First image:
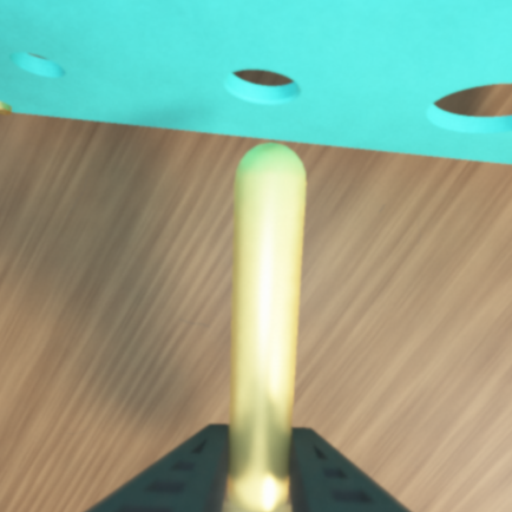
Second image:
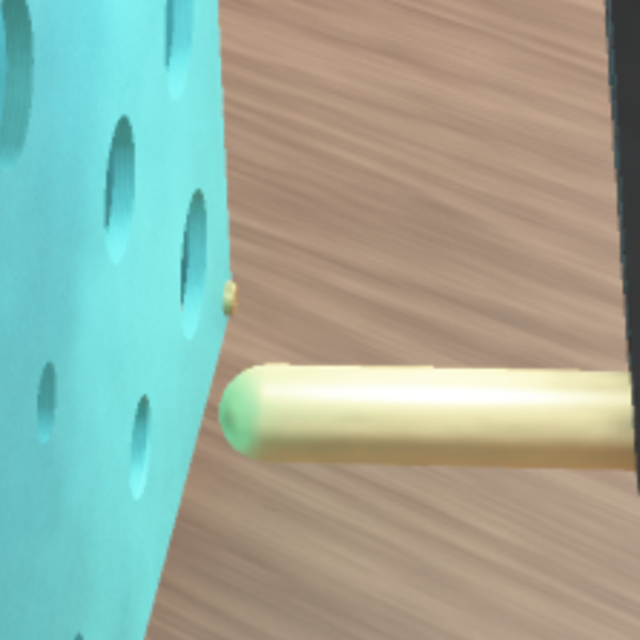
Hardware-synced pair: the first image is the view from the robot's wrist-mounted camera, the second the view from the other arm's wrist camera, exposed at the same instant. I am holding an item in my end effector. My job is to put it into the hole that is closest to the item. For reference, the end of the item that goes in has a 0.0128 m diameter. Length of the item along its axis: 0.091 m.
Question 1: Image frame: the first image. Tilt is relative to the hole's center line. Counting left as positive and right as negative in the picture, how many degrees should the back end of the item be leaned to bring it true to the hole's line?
4.5°
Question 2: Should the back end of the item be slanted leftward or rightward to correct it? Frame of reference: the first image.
It should be slanted leftward.
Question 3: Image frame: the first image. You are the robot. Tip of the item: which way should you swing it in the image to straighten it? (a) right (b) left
a
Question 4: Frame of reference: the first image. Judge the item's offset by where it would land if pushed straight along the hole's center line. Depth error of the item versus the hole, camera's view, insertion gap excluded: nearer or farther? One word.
nearer
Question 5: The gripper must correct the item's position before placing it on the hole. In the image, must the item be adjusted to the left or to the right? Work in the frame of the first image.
To the left
